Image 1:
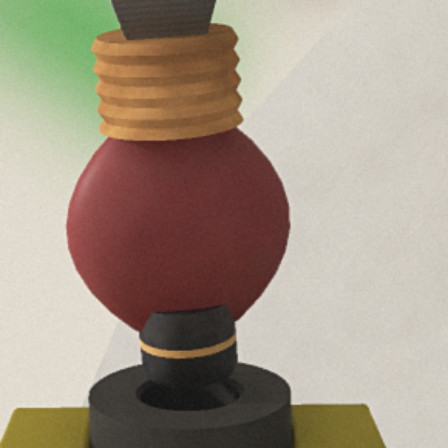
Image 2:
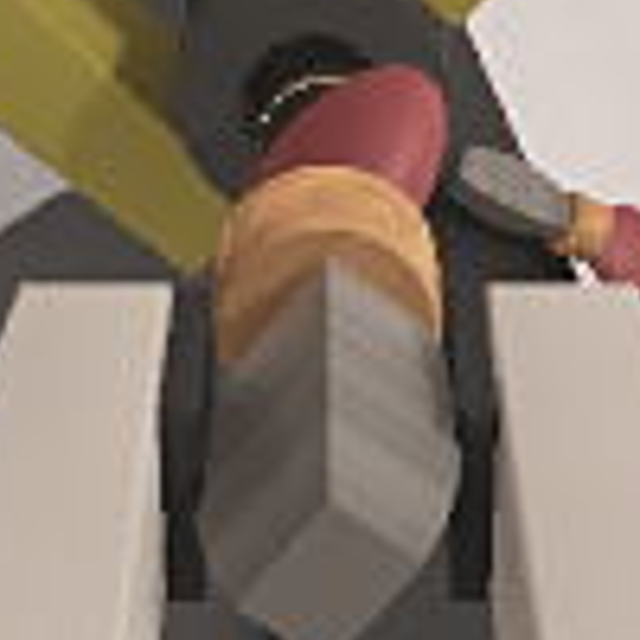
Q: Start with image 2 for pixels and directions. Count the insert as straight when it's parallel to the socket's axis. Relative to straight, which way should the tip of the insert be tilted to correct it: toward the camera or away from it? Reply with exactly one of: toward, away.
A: toward
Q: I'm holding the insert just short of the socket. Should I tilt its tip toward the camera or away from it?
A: Toward the camera.
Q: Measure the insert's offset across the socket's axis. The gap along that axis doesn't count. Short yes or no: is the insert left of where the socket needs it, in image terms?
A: No
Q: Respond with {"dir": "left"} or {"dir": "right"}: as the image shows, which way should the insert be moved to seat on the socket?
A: {"dir": "left"}
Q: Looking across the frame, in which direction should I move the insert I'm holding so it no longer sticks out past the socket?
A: To the left.
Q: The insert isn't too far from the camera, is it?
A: Yes, it is.
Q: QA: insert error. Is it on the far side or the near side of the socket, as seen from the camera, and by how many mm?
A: Far side, 1.2 mm
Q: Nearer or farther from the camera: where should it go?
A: nearer
